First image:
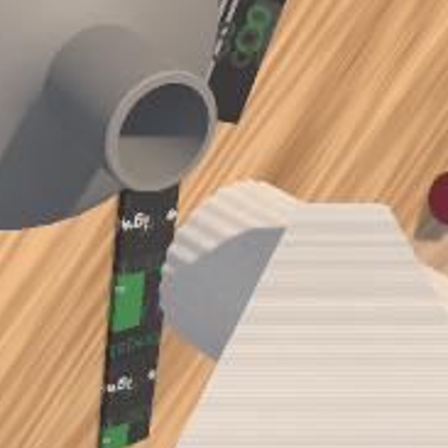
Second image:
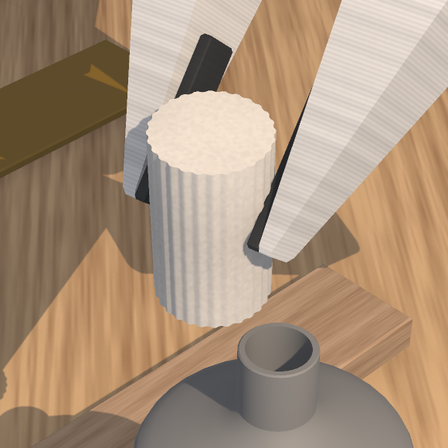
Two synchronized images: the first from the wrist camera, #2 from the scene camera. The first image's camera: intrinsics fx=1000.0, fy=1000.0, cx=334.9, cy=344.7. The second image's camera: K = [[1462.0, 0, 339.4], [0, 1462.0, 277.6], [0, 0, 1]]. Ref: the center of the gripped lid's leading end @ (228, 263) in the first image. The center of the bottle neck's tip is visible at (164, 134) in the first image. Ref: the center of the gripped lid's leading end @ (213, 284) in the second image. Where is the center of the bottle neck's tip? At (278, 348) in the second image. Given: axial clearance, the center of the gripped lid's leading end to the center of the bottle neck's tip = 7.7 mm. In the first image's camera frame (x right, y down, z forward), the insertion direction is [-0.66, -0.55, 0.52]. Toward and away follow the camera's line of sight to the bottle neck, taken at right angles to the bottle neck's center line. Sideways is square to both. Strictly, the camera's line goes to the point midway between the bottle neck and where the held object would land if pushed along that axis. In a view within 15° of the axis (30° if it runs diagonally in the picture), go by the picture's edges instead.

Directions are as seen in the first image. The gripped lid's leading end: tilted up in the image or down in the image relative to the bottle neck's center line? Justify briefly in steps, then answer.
Leading end at (228, 263)
10 mm back along its center line: (297, 304)
If it were straight, that would be at (290, 315)
The difference has a component of 13.1 px up in the image
At about 10.3 px/mm, that's 13.1 / 10.3 = 1.3 mm
Its back end leans asin(1.3 / 10) = 7° that way, so its leading end points down in the image
Answer: Down
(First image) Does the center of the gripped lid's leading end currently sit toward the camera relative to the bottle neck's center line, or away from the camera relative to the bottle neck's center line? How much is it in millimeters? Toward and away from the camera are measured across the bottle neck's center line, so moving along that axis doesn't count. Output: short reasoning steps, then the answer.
The first image: leading end at (228, 263), bottle neck at (164, 134)
The second image: leading end at (213, 284), bottle neck at (278, 348)
Let g be the gap along the axis, d the offset away from the first image's camera, and s the offset downward in the first image
s ≈ 6.0 mm
In the first image it looks 12.7 mm out along the axis: 0.69 g + 0.72 d - 0.03 s = 12.7
In the second image it looks -10.6 mm across the axis (right is positive): -1.0 d - 0.03 s = -10.6
Solving: g = 7.8 mm, d = 10.4 mm
Answer: 10.4 mm away
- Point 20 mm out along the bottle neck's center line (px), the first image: (294, 234)
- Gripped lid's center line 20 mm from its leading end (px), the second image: (211, 189)
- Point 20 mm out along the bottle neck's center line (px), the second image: (282, 247)
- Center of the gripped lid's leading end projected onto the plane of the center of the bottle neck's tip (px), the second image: (213, 322)
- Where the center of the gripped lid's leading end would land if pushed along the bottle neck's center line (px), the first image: (184, 226)
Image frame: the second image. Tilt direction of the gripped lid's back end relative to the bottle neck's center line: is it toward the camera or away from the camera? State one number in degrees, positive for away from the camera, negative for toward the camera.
-7
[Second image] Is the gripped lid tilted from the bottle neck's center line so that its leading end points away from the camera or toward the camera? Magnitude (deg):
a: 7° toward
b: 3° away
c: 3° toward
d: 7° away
d
